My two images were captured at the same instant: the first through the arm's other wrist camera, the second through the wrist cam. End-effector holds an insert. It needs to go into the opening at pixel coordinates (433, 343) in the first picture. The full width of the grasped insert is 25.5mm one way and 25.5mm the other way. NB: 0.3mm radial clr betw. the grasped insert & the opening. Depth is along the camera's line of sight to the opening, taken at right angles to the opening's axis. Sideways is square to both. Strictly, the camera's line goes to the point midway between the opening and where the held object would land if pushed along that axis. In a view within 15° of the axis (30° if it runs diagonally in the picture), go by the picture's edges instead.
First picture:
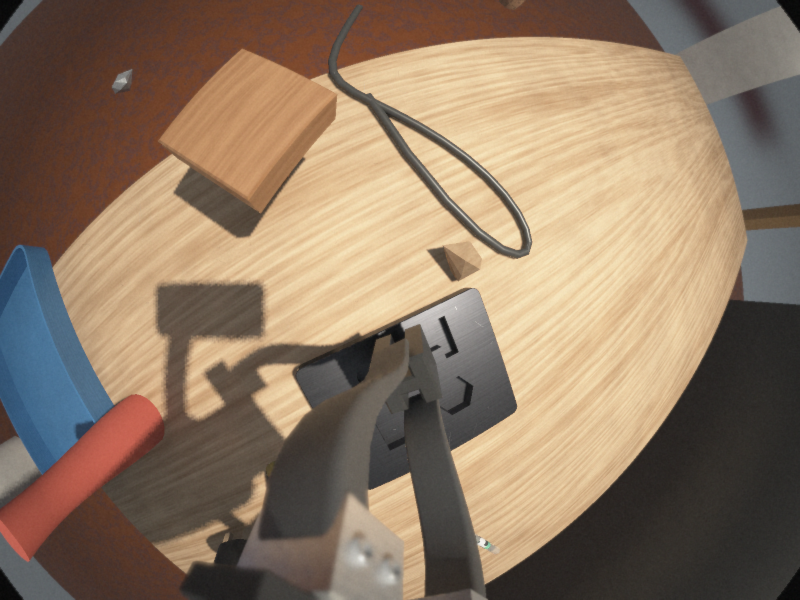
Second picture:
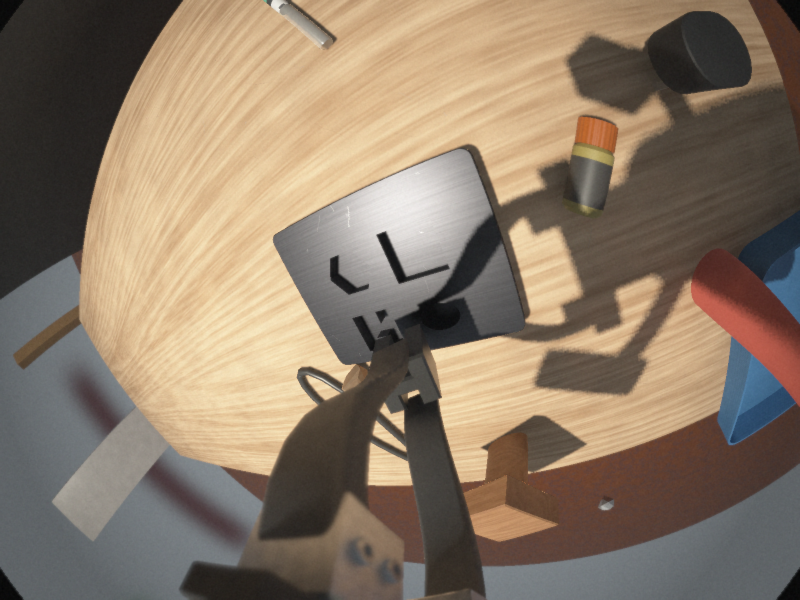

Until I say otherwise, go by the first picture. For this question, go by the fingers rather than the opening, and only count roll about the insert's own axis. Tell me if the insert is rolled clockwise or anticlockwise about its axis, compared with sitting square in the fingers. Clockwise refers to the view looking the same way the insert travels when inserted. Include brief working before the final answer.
Across its leading end, its midline runs from (387, 357) to (426, 343)
Square in the fingers, that would run from (388, 359) to (425, 341)
So it's rolled about 6° clockwise
Answer: clockwise
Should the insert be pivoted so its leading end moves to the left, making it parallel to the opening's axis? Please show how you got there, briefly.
Leading end at (406, 350)
30 mm back along its center line: (406, 378)
If it were straight, that would be at (422, 364)
The difference has a component of 15.0 px to the left
At about 2.09 px/mm, that's 15.0 / 2.09 = 7.2 mm
Its back end leans asin(7.2 / 30) = 14° that way, so its leading end points to the right
Answer: yes
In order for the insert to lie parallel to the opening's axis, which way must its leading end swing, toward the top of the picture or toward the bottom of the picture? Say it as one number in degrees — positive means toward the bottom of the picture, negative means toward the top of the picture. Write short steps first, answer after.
Leading end at (406, 350)
30 mm back along its center line: (406, 378)
If it were straight, that would be at (422, 364)
The difference has a component of 13.8 px toward the bottom of the picture
At about 2.06 px/mm, that's 13.8 / 2.06 = 6.7 mm
Its back end leans asin(6.7 / 30) = 13° that way, so its leading end points toward the top of the picture
Answer: 13
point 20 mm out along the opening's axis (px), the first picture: (445, 350)
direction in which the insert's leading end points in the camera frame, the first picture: [0.02, -0.28, 0.96]
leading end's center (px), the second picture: (406, 350)
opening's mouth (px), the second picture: (378, 331)
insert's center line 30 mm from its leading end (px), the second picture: (406, 378)
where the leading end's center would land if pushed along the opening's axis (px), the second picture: (412, 336)
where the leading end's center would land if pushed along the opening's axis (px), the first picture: (400, 345)
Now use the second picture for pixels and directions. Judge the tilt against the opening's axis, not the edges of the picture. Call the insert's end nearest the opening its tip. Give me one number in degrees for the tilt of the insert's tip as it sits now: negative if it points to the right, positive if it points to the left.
+8°
